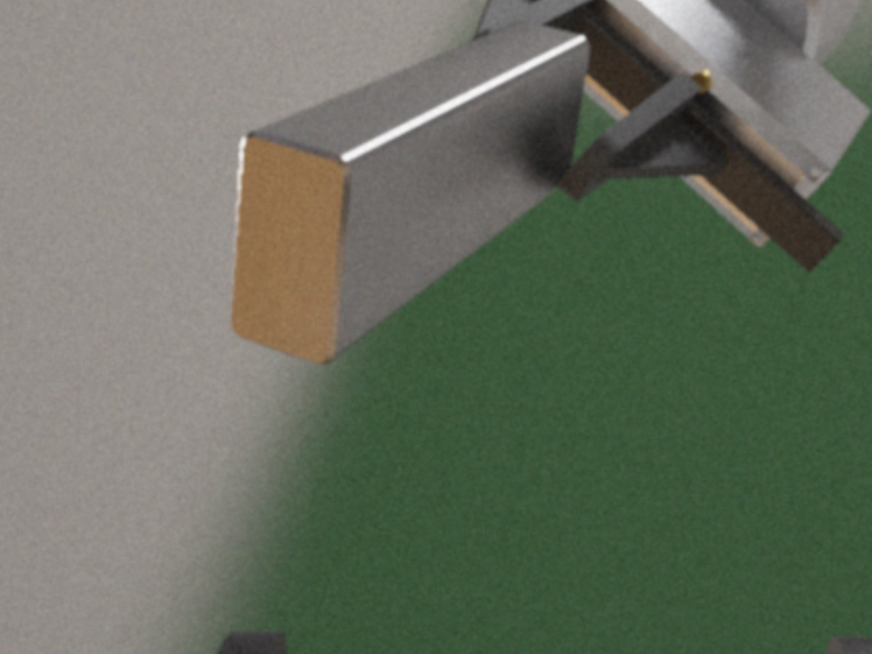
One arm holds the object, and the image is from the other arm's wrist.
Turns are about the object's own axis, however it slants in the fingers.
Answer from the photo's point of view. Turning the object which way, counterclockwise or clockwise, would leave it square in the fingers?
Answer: Clockwise
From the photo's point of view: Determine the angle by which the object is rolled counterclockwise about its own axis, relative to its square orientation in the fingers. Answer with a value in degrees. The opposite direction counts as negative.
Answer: 28
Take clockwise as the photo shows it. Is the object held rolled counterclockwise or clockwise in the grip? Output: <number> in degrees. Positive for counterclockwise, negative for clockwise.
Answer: 28
